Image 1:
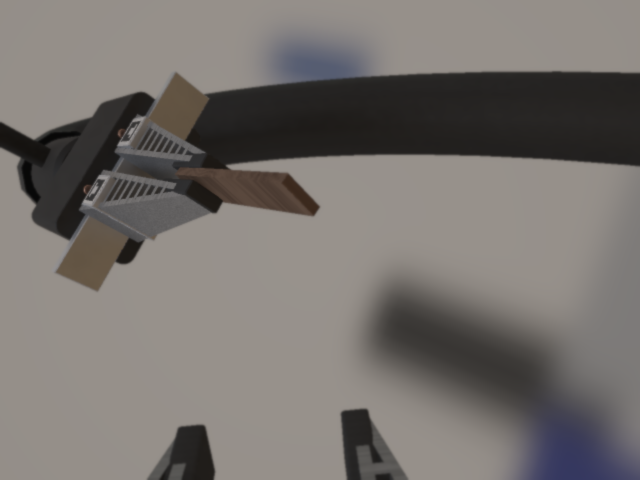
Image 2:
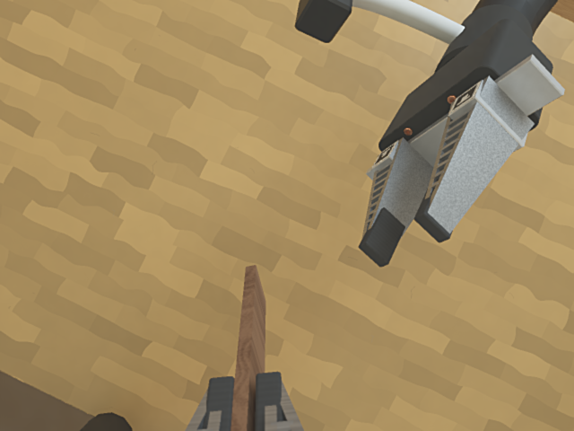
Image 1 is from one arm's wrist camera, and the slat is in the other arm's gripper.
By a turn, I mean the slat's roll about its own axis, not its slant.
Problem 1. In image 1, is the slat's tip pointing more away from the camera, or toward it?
toward
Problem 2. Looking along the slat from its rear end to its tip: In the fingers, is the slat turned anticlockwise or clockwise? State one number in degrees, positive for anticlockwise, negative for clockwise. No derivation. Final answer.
7
